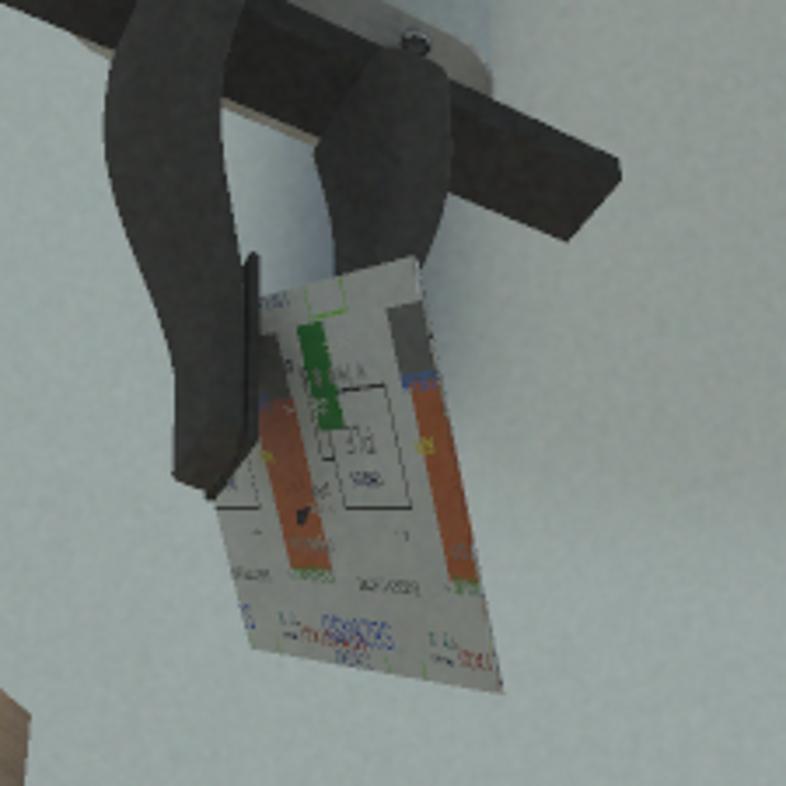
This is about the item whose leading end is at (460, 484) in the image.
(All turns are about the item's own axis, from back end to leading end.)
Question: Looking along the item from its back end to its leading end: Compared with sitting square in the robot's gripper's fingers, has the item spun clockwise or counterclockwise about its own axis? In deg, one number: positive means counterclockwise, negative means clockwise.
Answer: -25

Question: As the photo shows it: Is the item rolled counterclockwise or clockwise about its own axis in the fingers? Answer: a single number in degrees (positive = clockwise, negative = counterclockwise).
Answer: -25
